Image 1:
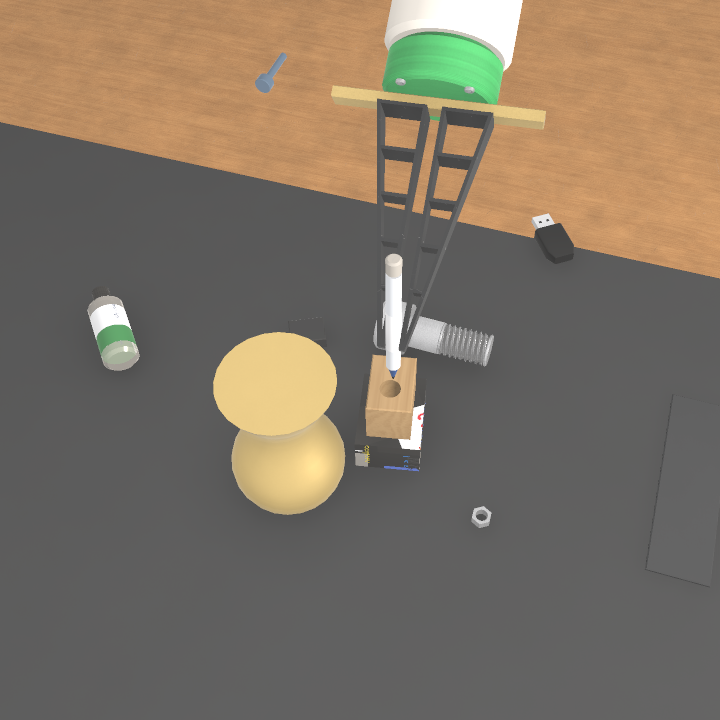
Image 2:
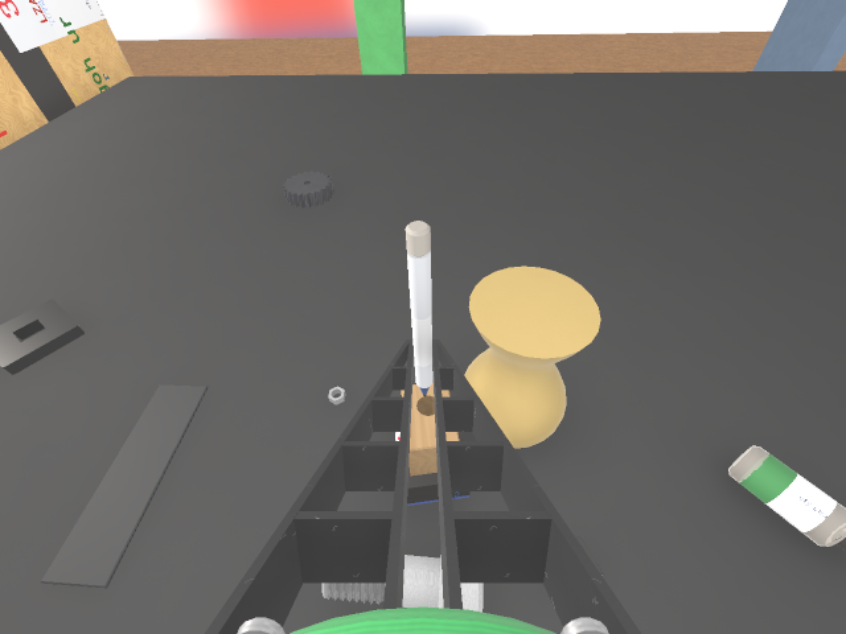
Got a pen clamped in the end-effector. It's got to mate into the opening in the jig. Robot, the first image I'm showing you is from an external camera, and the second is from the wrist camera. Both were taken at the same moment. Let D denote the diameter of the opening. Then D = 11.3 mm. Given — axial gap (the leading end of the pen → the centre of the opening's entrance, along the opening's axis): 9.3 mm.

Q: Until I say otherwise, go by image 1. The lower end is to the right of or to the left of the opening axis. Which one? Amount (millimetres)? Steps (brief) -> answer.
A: Lower end at (393, 378), opening at (390, 388)
Gap along the axis ≈ 9.3 mm
Pushed straight in, it lands at (393, 388)
Its miss has a component of 2.9 px to the right
Scale that way ≈ 1.89 px/mm
Offset = 2.9 / 1.89 = 1.5 mm
Final answer: right, 1.5 mm
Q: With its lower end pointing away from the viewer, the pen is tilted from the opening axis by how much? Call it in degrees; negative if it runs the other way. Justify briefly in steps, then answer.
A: If it were straight, the pen would be seen about 34° from end-on
It's seen about 34° from end-on
Its tail end leans 34 - 34 = 0°
Final answer: 0
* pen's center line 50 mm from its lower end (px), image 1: (393, 320)
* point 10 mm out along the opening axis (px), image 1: (390, 378)
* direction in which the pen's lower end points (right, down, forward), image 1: [0.03, 0.57, 0.82]
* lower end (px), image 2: (424, 396)
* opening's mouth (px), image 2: (428, 405)
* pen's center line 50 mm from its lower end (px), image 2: (421, 325)
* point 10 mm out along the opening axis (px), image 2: (427, 394)
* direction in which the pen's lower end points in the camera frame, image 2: [0.03, 0.68, 0.73]
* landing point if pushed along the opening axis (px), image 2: (425, 406)
